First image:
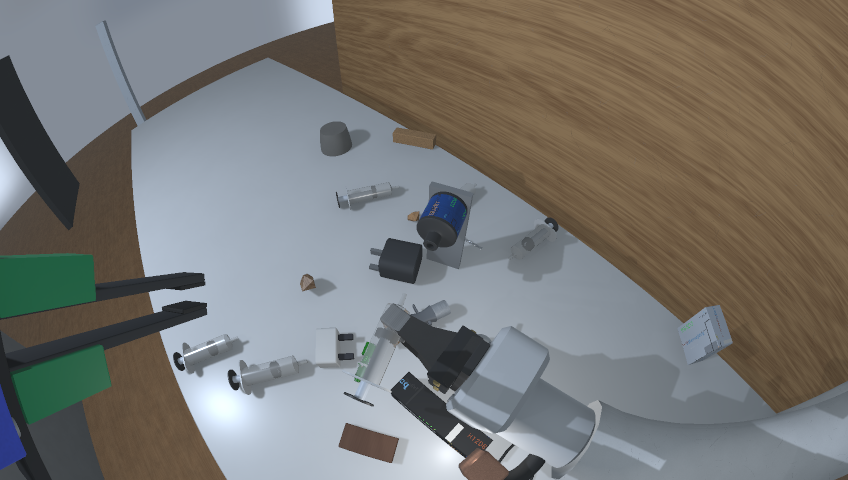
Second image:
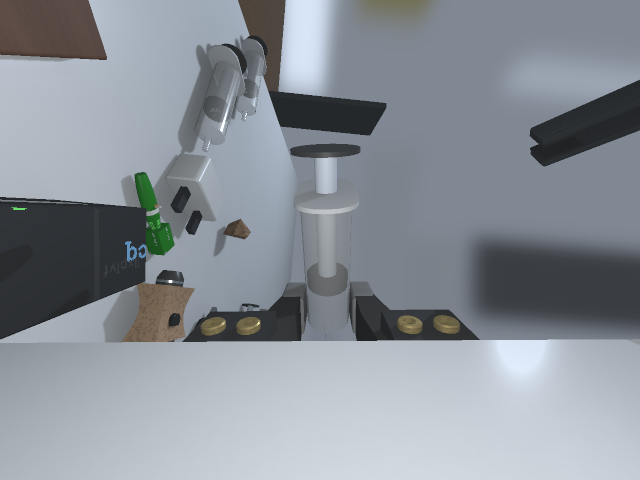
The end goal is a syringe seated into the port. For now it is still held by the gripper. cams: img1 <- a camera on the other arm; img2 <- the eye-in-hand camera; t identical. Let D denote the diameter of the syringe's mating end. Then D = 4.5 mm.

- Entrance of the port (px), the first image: [430, 246]
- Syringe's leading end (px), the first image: [405, 294]
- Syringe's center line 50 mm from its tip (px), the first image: [380, 350]
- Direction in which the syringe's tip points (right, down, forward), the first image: [0.36, -0.80, 0.47]
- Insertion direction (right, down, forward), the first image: [0.36, -0.73, 0.57]
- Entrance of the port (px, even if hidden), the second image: [318, 400]
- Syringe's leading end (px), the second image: [328, 336]
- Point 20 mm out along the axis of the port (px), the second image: [321, 379]
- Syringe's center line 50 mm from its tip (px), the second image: [327, 253]
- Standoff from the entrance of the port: 0.0529 m
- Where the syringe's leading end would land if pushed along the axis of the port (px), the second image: [319, 397]
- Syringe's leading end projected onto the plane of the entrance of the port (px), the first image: [428, 245]

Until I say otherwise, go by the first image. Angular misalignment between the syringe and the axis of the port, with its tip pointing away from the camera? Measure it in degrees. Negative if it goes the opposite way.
-6.6

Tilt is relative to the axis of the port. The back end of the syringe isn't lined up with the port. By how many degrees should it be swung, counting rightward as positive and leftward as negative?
-1.9°

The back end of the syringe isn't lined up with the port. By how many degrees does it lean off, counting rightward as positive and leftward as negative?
+1.9°
